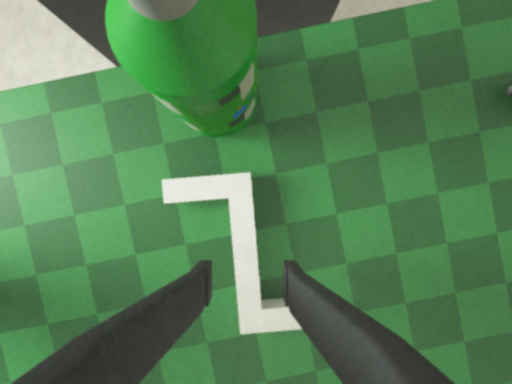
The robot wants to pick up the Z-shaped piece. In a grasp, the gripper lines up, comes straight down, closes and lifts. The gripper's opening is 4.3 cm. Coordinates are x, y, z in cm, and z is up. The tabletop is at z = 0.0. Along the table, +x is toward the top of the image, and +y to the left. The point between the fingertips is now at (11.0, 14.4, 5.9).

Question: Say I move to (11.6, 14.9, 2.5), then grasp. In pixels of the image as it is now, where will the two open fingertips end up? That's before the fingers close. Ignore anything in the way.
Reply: (214, 253) and (272, 253)

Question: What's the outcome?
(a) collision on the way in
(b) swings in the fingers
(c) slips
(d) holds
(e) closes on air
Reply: e

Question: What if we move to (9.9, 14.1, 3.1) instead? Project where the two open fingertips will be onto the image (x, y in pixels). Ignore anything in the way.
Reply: (223, 279) and (282, 279)

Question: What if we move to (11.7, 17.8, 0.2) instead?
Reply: (182, 244) and (235, 244)
